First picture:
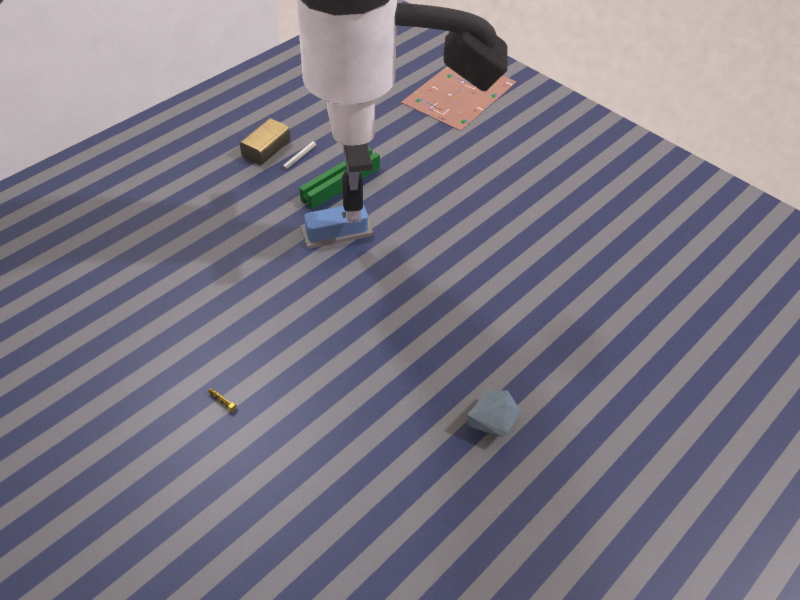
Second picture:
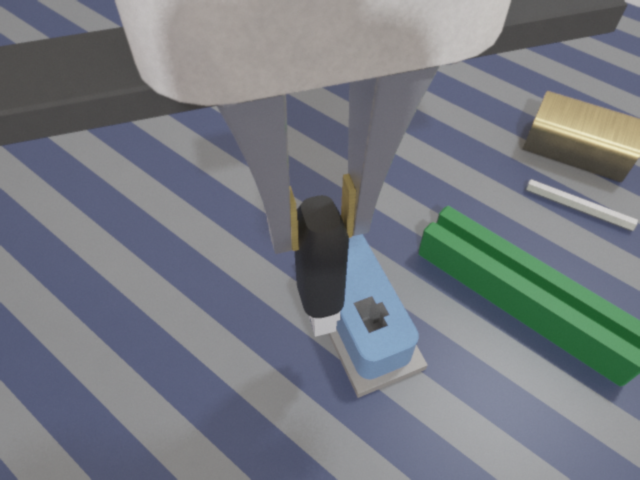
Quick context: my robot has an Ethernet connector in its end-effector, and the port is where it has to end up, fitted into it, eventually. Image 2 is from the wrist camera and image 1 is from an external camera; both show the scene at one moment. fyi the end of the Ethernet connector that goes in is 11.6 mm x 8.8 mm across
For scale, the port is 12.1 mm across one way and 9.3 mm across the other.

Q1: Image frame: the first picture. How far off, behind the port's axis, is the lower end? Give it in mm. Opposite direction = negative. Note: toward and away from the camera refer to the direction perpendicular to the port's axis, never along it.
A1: -17.2
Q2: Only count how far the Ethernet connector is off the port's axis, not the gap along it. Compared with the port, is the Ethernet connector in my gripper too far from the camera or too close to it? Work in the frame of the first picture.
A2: It's too close to the camera.
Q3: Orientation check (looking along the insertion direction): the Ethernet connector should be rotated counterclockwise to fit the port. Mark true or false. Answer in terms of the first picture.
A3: True
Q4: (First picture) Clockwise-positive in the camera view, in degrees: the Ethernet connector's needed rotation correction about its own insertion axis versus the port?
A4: -7°
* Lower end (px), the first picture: (353, 219)
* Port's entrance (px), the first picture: (349, 213)
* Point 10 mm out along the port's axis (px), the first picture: (348, 205)
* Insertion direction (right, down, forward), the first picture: [-0.03, 0.65, 0.76]
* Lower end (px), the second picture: (320, 317)
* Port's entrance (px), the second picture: (370, 314)
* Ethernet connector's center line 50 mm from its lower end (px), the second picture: (320, 219)
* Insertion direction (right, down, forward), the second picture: [0.00, 0.57, 0.82]
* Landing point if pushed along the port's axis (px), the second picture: (320, 331)
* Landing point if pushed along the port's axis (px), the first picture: (353, 228)
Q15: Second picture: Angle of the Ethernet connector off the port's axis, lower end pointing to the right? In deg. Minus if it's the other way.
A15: 0
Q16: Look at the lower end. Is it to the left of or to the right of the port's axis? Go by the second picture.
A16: Left
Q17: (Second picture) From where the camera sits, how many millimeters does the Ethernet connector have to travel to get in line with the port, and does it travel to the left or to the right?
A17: 15.8 mm, to the right
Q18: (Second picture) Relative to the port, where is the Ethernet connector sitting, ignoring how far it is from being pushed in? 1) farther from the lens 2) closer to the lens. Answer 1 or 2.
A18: 2
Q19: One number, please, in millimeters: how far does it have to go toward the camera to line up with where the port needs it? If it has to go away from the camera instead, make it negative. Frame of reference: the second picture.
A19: -7.7 mm
